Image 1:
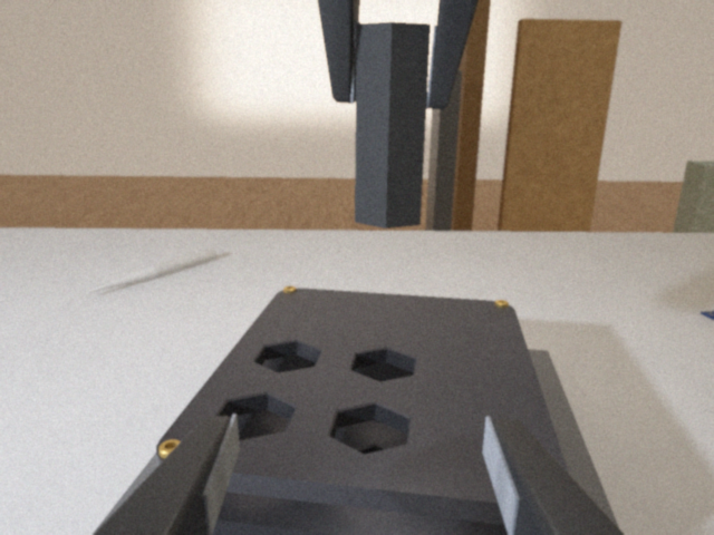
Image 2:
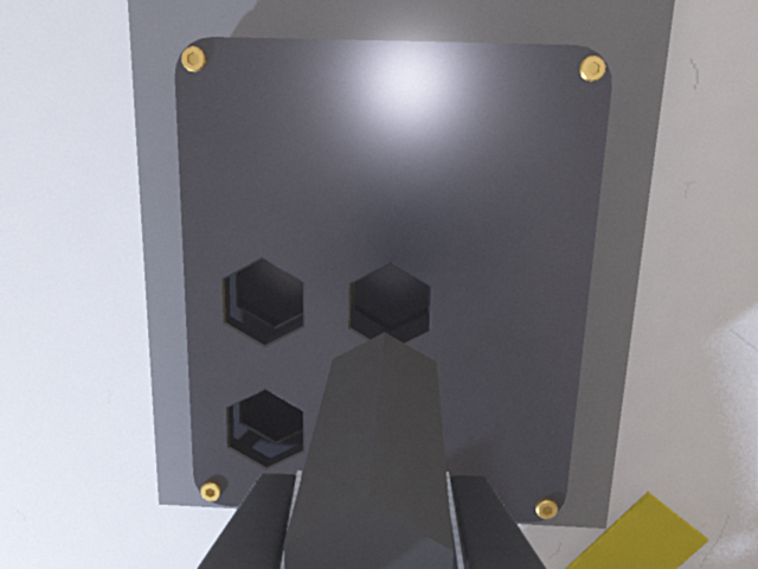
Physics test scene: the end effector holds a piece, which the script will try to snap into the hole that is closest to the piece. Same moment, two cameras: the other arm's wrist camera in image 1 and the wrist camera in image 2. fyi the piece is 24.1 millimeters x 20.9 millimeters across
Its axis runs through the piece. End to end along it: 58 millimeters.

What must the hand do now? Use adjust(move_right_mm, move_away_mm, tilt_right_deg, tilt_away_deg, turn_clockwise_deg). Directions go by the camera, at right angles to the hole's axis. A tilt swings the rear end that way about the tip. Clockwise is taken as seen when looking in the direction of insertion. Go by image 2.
adjust(0.0, 0.1, 0, -1, 1)
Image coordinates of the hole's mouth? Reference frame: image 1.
[383, 363]
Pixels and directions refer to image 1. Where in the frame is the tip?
[388, 219]
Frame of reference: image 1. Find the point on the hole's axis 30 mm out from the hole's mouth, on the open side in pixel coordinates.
[386, 284]
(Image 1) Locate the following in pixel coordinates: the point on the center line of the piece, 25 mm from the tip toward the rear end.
[391, 141]
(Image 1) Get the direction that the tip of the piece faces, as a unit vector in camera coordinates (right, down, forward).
[-0.01, 0.94, 0.33]
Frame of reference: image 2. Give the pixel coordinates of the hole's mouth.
[390, 308]
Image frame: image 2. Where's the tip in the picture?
[384, 388]
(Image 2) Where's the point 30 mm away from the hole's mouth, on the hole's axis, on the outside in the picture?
[387, 347]
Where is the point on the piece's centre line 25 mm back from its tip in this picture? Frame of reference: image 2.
[378, 451]
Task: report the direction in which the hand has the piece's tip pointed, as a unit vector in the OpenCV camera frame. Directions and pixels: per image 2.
[0.06, -0.28, 0.96]
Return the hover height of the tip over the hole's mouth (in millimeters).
53
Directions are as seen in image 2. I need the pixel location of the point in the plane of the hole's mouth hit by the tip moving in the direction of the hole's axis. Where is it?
[390, 308]
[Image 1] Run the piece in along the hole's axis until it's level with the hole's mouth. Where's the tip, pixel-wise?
[383, 363]
